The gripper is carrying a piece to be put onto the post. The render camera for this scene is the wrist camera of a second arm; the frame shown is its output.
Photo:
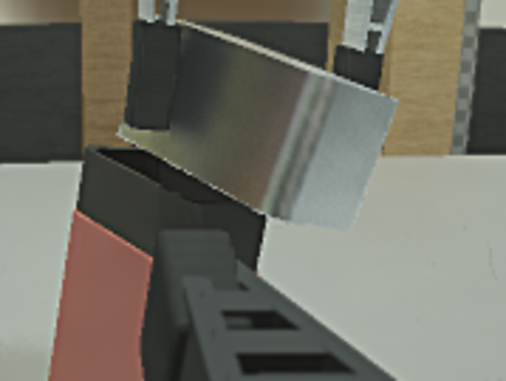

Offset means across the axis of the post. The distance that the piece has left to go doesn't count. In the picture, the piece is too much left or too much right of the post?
Too much right

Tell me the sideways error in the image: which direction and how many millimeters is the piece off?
Right, 14.0 mm

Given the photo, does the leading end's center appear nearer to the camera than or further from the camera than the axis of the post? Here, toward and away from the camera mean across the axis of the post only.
Nearer

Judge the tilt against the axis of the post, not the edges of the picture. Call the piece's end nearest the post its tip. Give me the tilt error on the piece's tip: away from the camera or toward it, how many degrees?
Toward the camera, 3°

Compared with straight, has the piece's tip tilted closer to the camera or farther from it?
Closer to the camera.

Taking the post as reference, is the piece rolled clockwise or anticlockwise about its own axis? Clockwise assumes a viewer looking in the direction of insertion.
Anticlockwise

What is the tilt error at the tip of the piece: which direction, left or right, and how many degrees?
Left, 8°

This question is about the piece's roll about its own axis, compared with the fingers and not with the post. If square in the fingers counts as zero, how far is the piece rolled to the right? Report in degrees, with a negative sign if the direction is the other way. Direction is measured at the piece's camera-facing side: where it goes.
29
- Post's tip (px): [173, 172]
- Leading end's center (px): [230, 179]
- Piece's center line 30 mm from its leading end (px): [272, 55]
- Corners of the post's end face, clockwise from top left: [79, 145], [156, 146], [277, 203], [195, 205]
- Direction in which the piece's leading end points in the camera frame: [-0.30, 0.92, 0.26]
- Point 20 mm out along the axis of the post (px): [186, 99]

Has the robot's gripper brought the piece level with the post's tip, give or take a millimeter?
No
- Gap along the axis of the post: 8.9 mm
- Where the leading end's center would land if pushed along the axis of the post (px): [223, 216]
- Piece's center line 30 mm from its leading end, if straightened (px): [254, 51]
